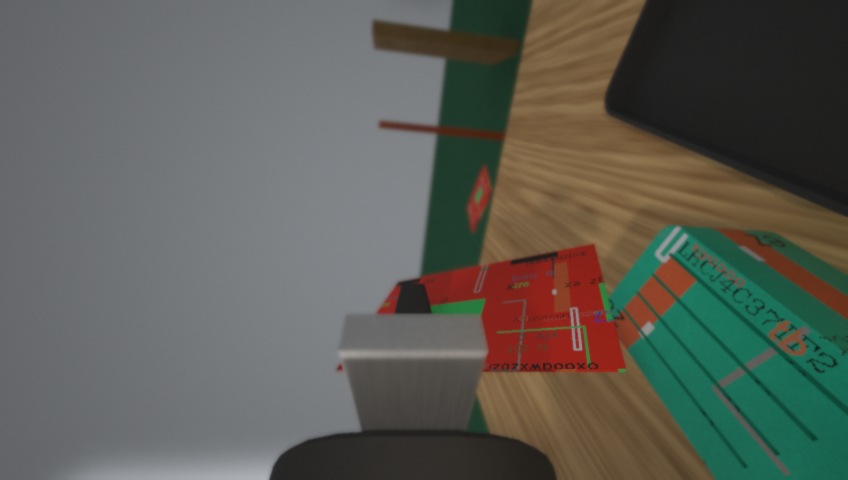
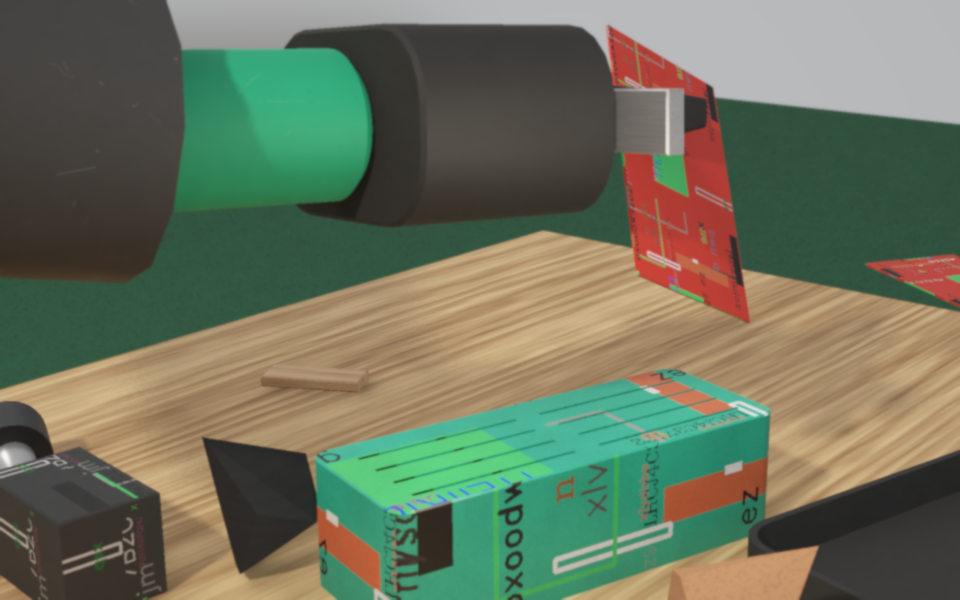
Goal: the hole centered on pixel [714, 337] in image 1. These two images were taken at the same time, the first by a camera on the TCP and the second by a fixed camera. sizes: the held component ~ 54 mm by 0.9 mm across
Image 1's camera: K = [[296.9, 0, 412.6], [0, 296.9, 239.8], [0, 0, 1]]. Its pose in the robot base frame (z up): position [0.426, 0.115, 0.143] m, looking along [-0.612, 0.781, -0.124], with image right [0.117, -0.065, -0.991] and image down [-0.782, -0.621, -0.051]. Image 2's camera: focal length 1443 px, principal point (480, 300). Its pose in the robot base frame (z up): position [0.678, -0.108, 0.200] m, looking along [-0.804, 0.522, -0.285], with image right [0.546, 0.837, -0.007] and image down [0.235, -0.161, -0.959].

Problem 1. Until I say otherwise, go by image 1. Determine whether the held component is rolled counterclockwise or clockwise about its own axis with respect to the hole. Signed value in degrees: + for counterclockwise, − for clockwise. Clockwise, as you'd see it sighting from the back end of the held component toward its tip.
13
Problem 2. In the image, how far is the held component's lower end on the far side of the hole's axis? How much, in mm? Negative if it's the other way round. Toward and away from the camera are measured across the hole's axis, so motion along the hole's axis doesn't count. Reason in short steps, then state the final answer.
Image 1: tip at (606, 291), hole at (714, 337)
Image 2: tip at (695, 300), hole at (649, 415)
Let g be the gap along the axis, d the offset away from image 1's camera, and s the offset downward in image 1
s ≈ -12.4 mm
In image 1 it looks 19.1 mm out along the axis: 0.62 g + 0.78 d + 0.06 s = 19.1
In image 2 it looks 34.3 mm out along the axis: 0.93 g + 0.36 d - 0.01 s = 34.3
Solving: g = 38.9 mm, d = -5.4 mm
Final answer: -5.4
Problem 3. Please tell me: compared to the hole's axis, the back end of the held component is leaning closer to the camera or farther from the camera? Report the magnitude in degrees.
41° farther
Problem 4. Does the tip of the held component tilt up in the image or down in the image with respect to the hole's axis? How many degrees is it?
7° up
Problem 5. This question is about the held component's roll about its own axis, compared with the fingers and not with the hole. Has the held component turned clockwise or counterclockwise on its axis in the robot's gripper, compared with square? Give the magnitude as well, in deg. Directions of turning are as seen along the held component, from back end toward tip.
9° counterclockwise
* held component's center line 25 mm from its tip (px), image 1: (516, 301)
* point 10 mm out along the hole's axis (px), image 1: (685, 336)
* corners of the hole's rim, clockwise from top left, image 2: (579, 432), (712, 398), (715, 399), (582, 434)
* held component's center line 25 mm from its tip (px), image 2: (685, 225)
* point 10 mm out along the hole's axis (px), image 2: (650, 384)
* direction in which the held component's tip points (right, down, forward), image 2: [0.06, 0.90, -0.42]
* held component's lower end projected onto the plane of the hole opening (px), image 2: (691, 423)
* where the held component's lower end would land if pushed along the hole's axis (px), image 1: (726, 295)
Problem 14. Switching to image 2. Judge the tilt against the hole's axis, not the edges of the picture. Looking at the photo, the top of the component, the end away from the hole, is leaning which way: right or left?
left
